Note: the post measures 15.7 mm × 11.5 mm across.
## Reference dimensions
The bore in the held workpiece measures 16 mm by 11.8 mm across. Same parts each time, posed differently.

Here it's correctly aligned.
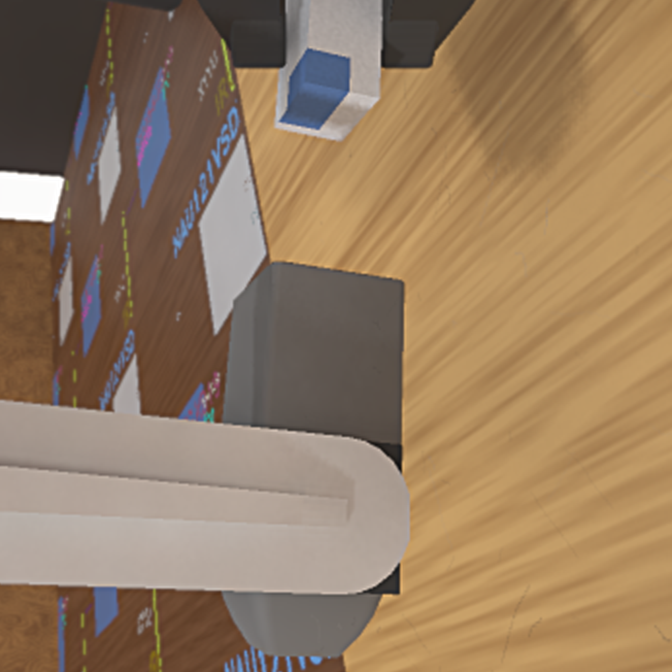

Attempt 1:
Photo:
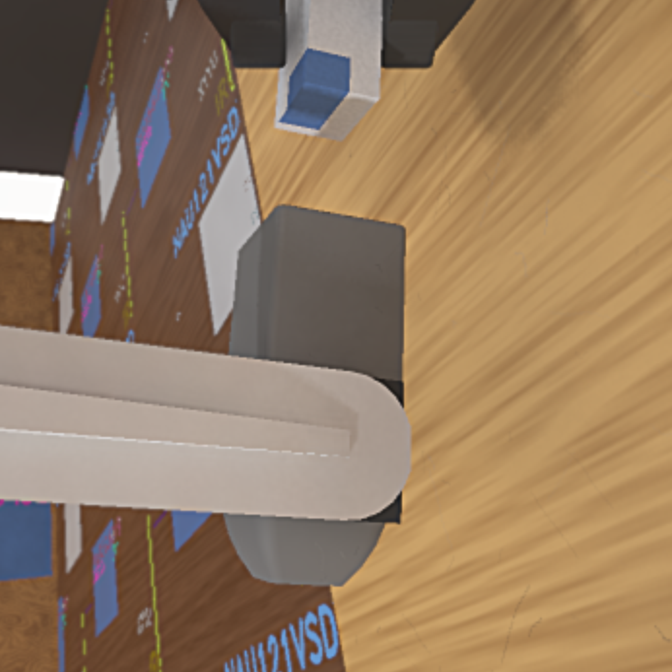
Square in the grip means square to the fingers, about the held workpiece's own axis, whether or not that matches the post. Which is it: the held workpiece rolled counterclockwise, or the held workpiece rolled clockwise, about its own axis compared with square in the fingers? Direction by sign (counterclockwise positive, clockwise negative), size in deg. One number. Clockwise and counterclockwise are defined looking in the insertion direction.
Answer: 0.0
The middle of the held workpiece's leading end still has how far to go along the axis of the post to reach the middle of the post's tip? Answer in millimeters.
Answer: 20.3 mm

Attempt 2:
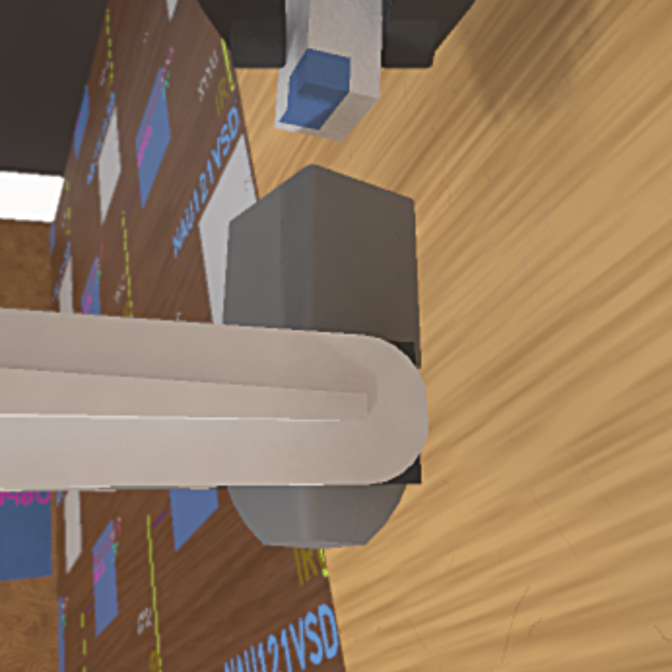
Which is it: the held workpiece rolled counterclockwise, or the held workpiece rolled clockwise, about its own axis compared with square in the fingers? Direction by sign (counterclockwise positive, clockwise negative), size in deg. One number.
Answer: -13.3
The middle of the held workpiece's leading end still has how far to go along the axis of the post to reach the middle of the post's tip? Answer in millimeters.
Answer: 16.1 mm
